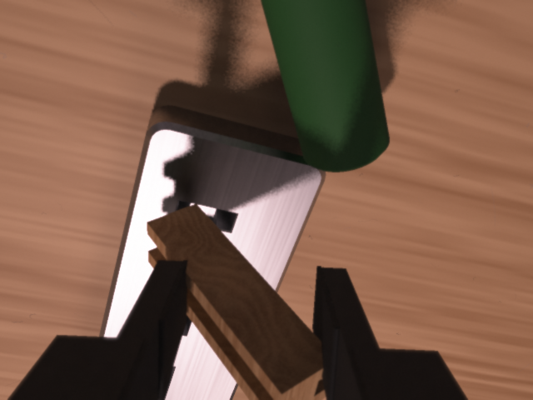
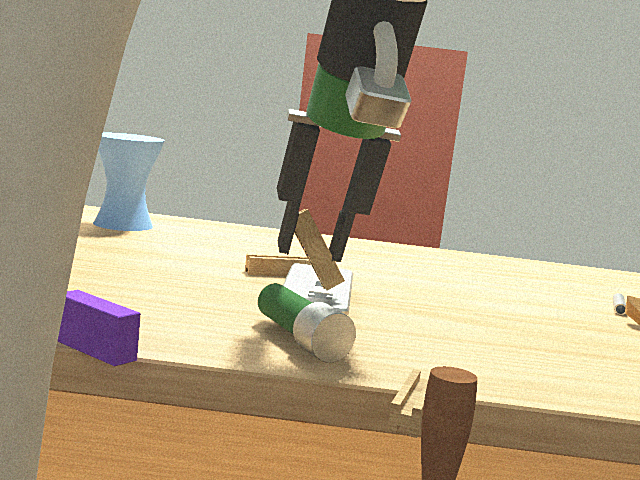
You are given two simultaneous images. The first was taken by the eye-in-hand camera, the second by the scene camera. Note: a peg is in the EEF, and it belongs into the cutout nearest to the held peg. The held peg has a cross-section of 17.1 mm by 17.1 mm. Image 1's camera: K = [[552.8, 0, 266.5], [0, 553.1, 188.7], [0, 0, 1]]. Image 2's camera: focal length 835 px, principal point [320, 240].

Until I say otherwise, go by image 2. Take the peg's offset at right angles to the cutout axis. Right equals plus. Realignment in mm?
-10.1 mm

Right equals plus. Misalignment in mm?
10.1 mm

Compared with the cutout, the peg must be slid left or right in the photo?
Left

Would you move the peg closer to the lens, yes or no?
No

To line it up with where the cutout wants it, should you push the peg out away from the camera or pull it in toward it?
Push out

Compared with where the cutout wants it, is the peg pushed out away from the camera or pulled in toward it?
Pulled in

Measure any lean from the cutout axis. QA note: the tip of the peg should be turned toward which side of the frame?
Left

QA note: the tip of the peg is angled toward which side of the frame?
Right
